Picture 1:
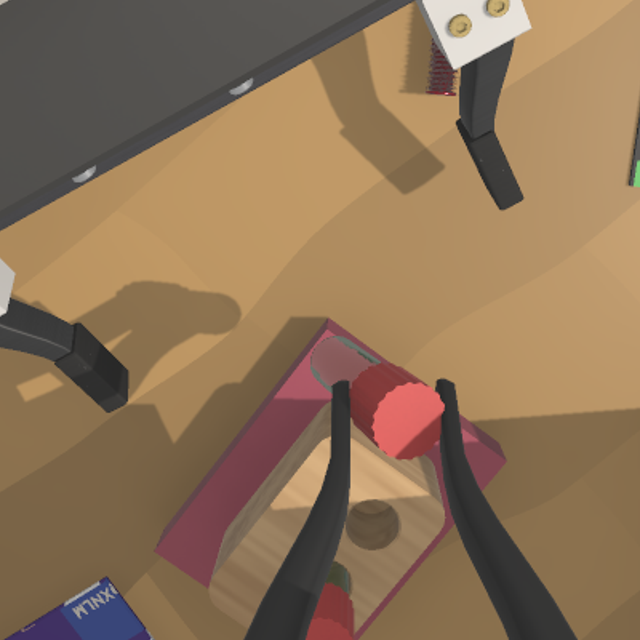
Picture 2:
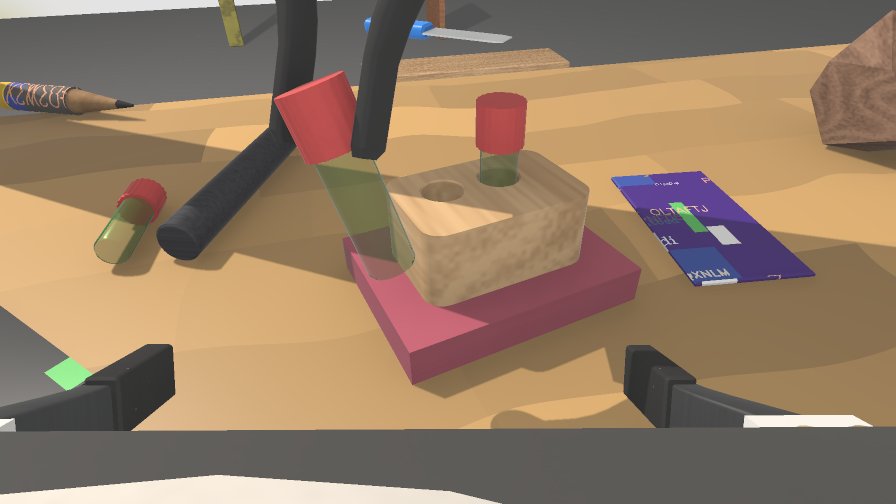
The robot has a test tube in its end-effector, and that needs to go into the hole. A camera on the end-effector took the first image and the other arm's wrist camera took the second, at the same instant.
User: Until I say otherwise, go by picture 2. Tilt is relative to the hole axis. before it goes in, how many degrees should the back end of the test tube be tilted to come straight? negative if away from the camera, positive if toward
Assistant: +10°

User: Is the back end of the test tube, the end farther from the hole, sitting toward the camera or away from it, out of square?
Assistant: Away from it

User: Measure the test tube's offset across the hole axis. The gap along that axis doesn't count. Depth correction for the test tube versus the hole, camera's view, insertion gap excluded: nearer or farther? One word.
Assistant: farther

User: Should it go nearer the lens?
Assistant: No

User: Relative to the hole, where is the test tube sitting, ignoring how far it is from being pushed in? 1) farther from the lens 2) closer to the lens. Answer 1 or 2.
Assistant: 2

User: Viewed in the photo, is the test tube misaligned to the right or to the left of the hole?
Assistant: Left

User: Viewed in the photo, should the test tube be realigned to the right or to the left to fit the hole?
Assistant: Right

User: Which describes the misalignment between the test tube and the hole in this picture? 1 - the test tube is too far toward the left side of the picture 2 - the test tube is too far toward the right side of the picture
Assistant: 1

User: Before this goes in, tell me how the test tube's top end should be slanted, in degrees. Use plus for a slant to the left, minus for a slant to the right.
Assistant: -18°

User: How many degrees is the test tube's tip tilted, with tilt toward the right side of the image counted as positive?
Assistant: 18°
